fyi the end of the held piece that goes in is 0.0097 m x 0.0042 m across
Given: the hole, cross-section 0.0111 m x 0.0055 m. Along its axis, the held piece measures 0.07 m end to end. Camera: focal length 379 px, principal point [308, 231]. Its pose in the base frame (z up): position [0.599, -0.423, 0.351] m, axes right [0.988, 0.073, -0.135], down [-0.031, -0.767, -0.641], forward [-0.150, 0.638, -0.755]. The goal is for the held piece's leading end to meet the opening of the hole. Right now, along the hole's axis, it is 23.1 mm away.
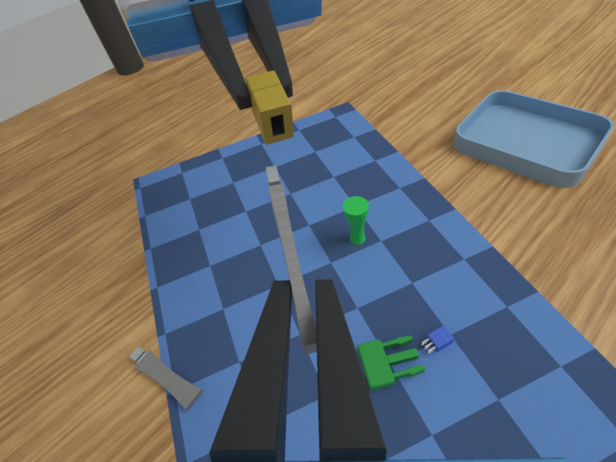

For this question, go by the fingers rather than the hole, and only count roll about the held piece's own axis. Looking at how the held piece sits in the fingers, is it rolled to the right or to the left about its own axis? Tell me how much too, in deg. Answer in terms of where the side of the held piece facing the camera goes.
Right, 1°

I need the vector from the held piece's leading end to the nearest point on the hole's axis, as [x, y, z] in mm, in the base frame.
[9.2, 3.7, 0.7]

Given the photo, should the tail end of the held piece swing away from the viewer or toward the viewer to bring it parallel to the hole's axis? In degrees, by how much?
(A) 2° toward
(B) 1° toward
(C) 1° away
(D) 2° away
A

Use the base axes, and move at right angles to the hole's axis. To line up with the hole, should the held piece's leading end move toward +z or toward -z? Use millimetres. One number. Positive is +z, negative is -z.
0.7

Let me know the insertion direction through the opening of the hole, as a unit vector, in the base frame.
[-0.38, 0.90, 0.21]

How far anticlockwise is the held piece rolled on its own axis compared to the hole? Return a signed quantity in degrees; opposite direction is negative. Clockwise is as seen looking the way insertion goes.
0

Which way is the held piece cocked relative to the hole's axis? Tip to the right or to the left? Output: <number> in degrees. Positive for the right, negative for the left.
7

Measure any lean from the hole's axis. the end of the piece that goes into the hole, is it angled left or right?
right

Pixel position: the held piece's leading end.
[272, 173]

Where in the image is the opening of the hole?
[277, 125]

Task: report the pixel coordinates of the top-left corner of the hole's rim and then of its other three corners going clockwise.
[270, 117], [282, 114], [284, 133], [273, 136]

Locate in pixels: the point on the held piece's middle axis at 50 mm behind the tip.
[298, 290]

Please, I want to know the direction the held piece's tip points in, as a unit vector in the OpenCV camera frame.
[-0.22, -0.87, 0.45]

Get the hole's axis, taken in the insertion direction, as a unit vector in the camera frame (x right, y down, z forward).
[-0.34, -0.81, 0.48]

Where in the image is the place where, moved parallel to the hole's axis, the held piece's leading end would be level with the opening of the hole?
[256, 133]

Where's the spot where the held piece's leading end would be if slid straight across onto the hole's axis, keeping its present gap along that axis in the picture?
[295, 164]
